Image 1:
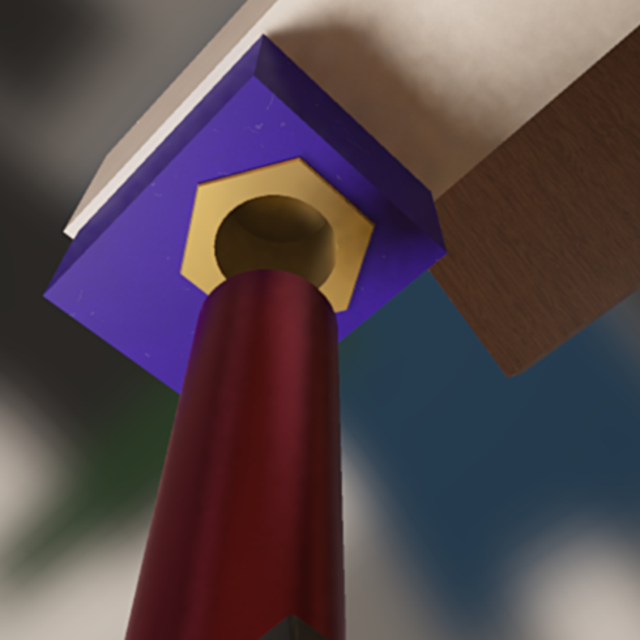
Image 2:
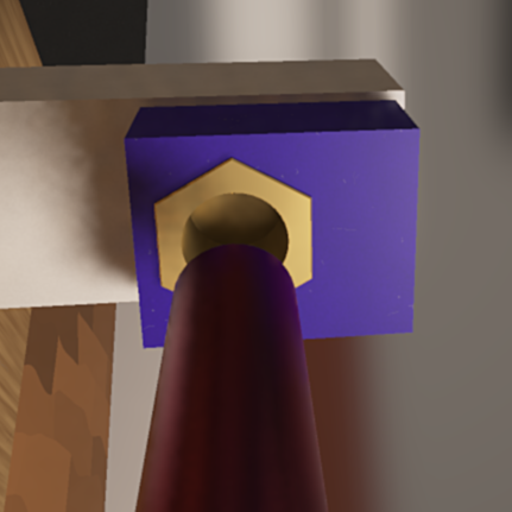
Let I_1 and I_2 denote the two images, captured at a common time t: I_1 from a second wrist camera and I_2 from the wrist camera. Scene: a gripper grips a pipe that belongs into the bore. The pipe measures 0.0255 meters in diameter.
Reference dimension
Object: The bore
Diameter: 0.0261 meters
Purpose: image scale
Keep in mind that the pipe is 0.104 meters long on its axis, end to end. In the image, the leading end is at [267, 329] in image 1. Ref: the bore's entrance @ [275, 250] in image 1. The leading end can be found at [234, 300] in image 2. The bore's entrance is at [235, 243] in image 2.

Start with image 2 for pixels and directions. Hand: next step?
It's lined up and straight, so guide it straight in.
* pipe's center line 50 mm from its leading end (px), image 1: [246, 548]
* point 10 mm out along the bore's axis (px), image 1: [273, 275]
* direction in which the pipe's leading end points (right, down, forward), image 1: [0.02, -0.50, 0.86]
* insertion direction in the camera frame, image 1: [0.02, -0.50, 0.86]
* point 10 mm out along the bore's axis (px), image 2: [235, 260]
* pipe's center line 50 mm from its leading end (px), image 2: [232, 463]
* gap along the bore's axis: 29.2 mm
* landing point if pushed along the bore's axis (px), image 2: [235, 242]
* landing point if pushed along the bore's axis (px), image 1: [275, 250]
